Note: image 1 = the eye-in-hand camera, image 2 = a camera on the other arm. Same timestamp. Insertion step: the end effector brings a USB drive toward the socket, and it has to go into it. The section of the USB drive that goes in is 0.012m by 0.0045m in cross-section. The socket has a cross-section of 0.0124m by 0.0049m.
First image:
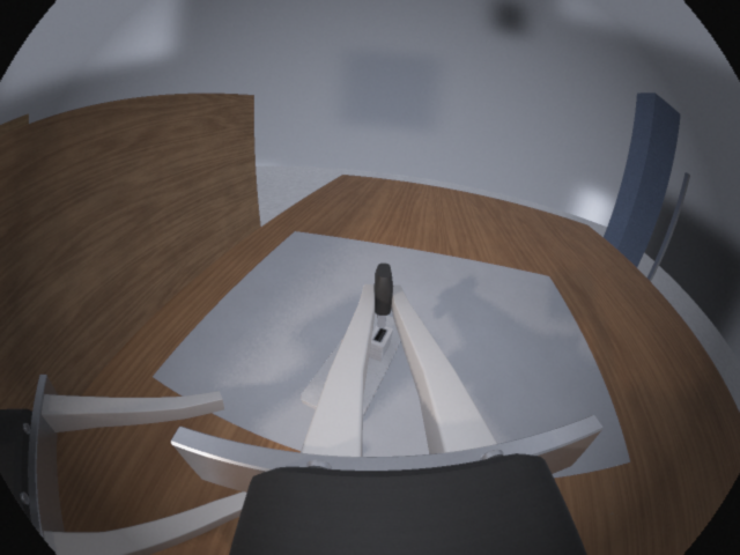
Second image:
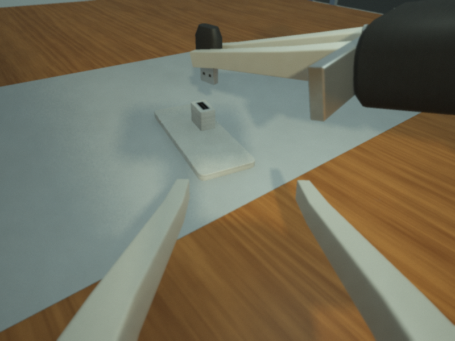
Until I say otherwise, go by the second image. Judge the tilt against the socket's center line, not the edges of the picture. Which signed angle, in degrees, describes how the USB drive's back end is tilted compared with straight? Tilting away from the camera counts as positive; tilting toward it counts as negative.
-3°
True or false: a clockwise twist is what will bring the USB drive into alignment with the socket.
True
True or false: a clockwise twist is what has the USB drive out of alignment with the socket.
False
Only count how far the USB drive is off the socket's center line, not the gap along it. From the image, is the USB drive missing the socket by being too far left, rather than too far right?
No
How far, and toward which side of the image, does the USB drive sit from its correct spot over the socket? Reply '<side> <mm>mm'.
right 4.6mm
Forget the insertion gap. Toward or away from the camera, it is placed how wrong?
Too much toward the camera
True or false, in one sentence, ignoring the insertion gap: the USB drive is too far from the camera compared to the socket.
False, it is not too far from the camera.
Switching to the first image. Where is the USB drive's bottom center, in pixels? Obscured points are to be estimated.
(381, 320)
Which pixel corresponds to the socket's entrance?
(380, 334)
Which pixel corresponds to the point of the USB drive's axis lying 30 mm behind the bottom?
(383, 278)
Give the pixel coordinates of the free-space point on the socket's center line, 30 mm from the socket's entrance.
(385, 299)
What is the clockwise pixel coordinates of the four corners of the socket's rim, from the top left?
(380, 327), (387, 330), (380, 342), (373, 339)
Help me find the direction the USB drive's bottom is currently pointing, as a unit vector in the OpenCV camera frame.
[-0.02, 0.82, 0.58]
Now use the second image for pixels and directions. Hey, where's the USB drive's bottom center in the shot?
(209, 81)
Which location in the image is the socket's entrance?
(202, 105)
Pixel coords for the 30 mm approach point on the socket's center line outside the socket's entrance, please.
(202, 64)
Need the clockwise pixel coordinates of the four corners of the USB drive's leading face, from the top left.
(200, 80), (204, 78), (218, 83), (213, 85)
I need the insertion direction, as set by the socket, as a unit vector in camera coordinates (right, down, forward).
[-0.03, 0.81, 0.59]
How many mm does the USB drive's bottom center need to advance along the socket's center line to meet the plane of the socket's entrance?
20.6 mm
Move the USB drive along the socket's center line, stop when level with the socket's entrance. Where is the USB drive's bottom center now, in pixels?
(209, 109)
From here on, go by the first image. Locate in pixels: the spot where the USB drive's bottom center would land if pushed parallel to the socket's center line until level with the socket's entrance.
(377, 343)
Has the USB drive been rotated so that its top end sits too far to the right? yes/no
no
